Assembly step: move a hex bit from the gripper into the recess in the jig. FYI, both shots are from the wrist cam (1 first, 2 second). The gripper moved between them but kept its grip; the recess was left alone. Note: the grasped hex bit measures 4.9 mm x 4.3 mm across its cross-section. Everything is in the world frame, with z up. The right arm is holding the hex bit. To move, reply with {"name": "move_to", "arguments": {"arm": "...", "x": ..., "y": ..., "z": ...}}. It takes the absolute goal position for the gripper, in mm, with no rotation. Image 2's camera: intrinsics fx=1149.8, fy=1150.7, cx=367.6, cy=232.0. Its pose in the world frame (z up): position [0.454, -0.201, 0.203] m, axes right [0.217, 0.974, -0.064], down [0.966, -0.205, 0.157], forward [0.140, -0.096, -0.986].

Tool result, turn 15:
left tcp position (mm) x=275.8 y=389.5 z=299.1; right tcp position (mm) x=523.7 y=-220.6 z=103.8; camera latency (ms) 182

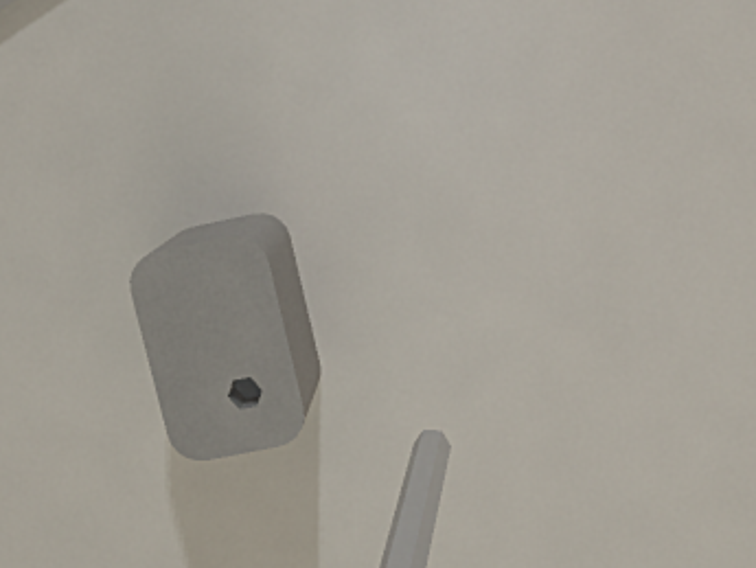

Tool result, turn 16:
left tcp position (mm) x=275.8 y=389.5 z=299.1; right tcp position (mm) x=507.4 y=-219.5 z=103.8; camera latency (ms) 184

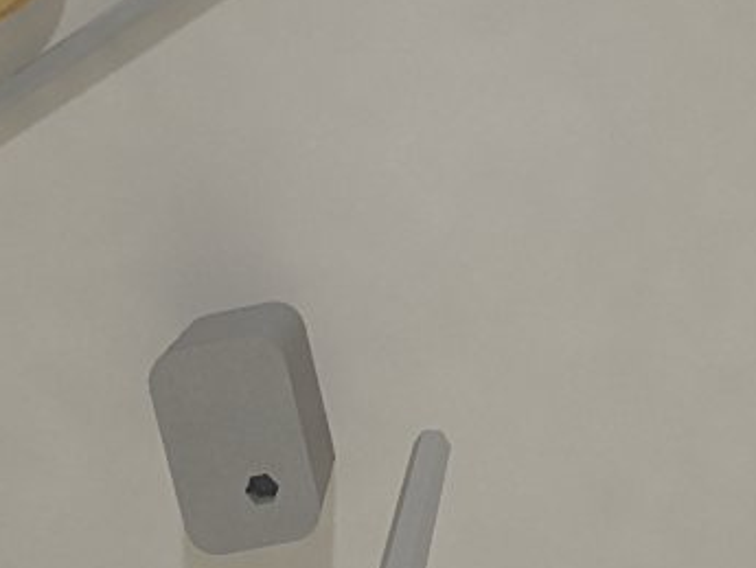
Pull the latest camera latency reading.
184 ms
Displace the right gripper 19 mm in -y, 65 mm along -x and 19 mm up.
{"name": "move_to", "arguments": {"arm": "right", "x": 442.4, "y": -238.5, "z": 122.8}}
